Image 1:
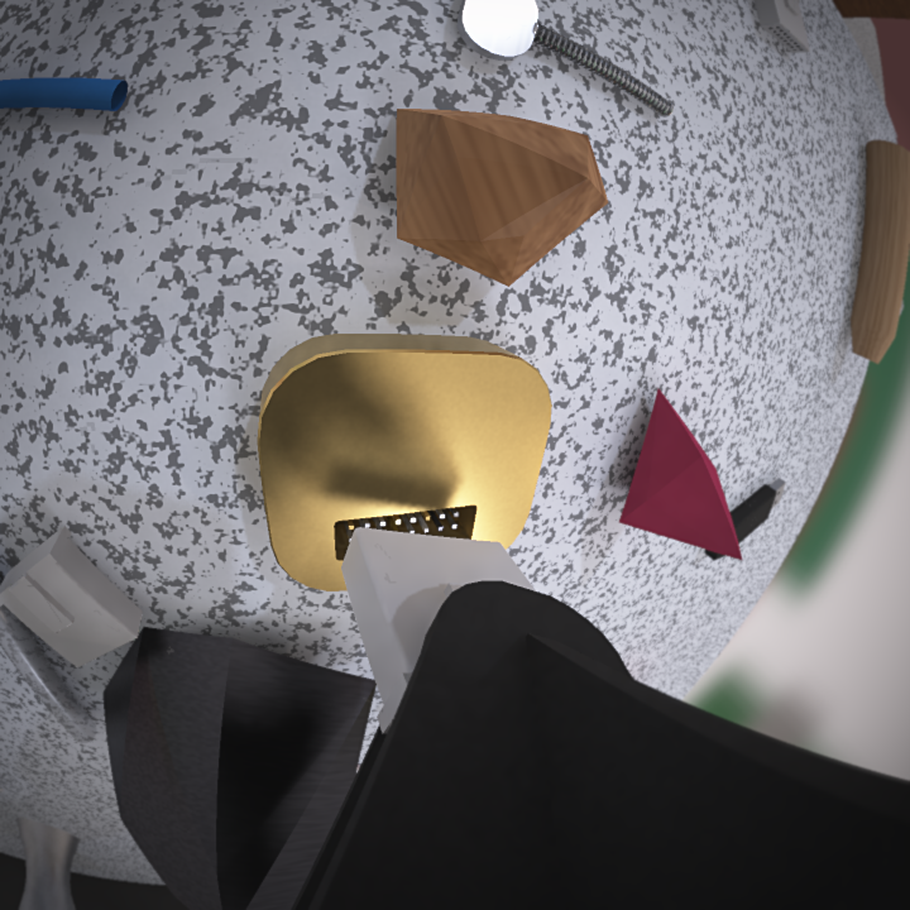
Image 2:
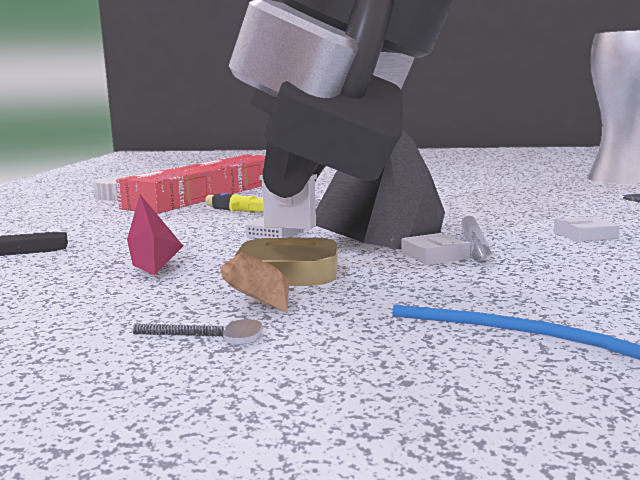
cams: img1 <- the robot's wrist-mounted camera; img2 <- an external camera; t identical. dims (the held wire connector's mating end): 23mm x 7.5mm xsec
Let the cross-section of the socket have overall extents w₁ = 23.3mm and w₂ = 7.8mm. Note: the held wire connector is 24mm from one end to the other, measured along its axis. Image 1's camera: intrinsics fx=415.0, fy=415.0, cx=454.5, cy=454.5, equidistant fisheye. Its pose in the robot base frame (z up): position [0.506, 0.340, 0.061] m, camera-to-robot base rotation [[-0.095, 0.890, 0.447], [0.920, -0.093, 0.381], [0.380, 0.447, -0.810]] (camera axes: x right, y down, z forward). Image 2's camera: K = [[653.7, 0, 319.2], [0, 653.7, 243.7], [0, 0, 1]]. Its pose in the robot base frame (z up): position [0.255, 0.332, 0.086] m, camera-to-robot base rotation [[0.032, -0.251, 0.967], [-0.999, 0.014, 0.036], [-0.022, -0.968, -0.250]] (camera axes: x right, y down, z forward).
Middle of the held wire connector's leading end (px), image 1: (425, 555)
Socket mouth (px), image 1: (408, 533)
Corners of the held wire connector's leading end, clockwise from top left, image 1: (355, 525), (501, 541), (480, 577), (339, 569)
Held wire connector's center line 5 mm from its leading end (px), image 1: (438, 580)
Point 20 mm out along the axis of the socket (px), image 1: (456, 627)
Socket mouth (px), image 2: (290, 243)
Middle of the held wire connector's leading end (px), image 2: (290, 226)
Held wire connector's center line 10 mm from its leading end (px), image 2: (289, 205)
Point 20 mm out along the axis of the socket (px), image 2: (289, 200)
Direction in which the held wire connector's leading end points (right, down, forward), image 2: [0.03, 0.97, 0.22]
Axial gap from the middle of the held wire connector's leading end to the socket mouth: 8.4 mm
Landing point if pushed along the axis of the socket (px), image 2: (290, 244)
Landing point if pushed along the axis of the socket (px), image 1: (407, 521)

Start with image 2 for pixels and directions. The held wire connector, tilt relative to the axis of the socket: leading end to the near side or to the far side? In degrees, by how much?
Near side, 2°

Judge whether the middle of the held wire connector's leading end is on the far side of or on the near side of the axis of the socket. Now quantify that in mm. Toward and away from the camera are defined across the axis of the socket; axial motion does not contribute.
Near side, 2.3 mm

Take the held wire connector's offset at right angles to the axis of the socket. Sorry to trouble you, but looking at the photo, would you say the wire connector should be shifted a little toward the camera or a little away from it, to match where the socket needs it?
away

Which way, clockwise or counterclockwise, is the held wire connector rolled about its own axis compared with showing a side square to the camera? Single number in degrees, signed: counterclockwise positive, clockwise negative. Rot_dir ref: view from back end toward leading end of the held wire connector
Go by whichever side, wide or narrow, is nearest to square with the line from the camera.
-23

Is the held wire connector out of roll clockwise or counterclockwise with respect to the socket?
Clockwise

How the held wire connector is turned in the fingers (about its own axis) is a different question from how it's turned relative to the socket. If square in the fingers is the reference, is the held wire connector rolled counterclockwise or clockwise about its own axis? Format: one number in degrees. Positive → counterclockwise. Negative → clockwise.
0
